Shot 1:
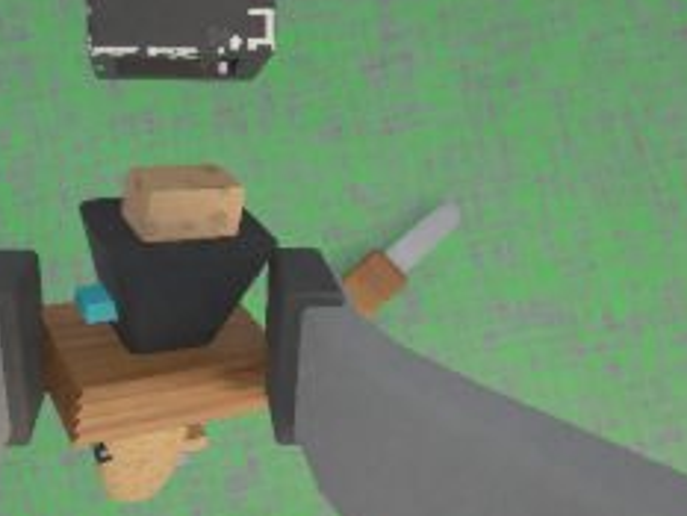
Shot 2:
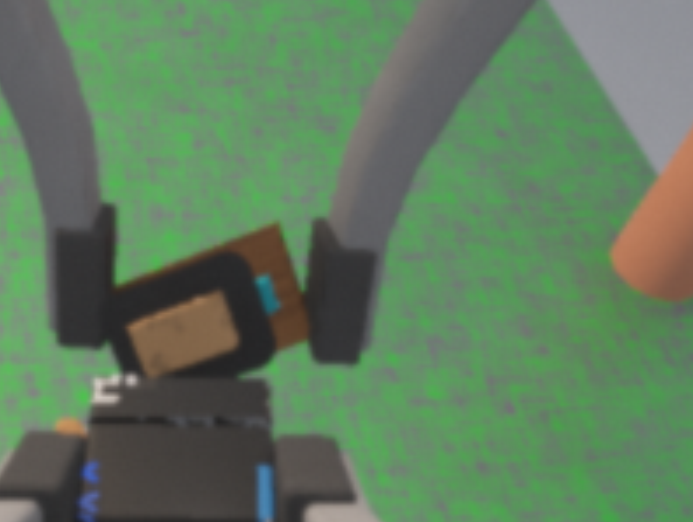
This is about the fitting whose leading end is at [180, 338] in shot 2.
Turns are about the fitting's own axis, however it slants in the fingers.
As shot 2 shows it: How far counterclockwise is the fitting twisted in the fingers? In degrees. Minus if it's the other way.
25
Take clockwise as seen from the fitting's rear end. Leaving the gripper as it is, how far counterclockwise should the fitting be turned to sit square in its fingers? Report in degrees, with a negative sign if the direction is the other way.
25
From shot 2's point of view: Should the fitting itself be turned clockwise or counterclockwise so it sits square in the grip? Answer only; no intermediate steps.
Clockwise
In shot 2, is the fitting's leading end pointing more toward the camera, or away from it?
Toward
